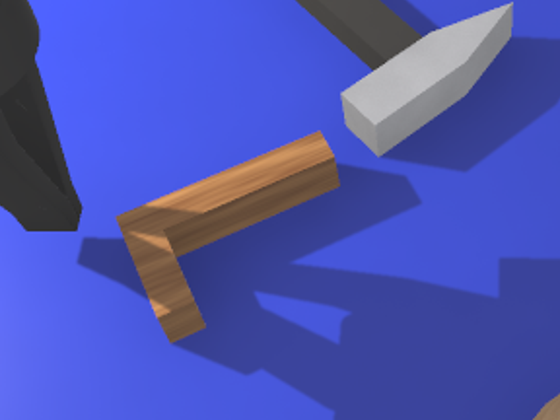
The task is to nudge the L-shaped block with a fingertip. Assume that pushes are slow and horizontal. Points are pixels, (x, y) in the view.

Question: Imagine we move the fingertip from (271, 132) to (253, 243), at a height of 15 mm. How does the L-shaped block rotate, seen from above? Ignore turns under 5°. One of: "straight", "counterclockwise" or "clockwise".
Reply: clockwise
